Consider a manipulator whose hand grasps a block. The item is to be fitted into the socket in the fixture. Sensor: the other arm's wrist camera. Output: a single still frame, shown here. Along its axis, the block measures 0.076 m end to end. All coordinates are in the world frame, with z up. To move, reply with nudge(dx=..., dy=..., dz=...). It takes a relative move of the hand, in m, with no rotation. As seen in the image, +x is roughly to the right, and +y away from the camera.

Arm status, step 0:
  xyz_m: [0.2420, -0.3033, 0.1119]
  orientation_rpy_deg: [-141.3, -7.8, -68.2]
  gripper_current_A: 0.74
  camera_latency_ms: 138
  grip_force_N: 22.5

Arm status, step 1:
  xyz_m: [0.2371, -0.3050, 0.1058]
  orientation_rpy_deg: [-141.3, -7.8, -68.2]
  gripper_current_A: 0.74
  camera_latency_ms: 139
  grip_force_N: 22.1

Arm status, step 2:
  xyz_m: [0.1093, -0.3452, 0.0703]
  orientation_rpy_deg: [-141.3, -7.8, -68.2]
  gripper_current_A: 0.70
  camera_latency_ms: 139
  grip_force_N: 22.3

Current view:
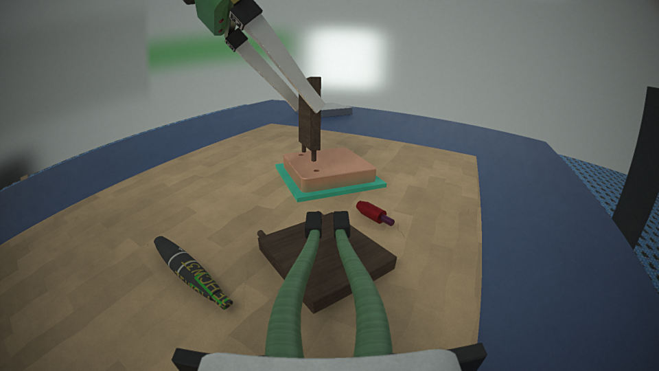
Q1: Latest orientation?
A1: [-141.3, -7.8, -68.2]
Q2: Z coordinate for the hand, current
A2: 0.0703
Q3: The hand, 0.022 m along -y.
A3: nudge(dx=0.0000, dy=-0.0220, dz=0.0000)
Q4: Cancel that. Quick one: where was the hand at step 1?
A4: [0.2371, -0.3050, 0.1058]
